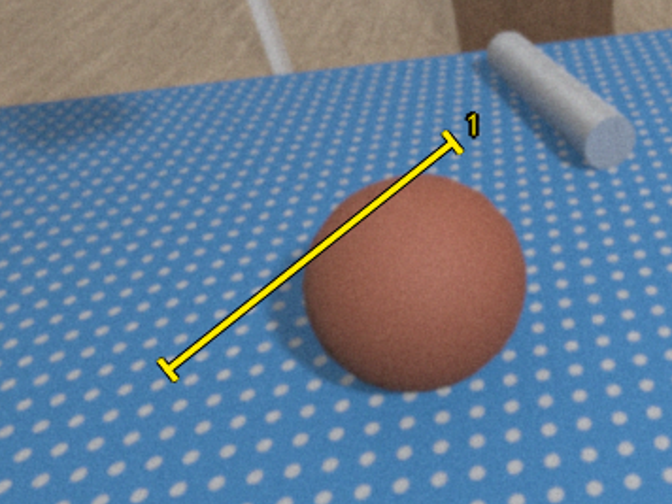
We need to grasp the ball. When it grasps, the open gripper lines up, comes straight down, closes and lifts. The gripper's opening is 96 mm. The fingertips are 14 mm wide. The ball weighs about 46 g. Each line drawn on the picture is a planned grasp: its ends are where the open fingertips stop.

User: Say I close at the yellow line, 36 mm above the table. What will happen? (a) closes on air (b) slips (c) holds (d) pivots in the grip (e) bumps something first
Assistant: b
